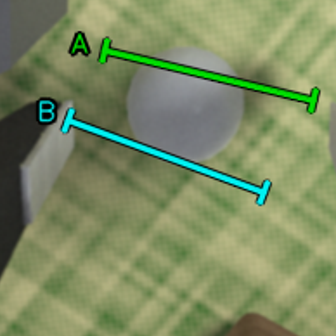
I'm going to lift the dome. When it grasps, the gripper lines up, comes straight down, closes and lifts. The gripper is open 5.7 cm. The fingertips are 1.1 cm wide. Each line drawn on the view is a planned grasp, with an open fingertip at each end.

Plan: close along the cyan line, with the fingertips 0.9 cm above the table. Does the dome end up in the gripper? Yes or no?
No
